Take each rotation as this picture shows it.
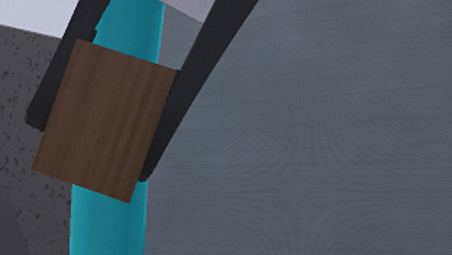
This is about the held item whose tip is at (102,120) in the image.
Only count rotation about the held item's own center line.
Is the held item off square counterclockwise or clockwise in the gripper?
counterclockwise
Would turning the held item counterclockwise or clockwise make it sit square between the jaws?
clockwise
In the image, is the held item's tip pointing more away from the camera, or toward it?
toward
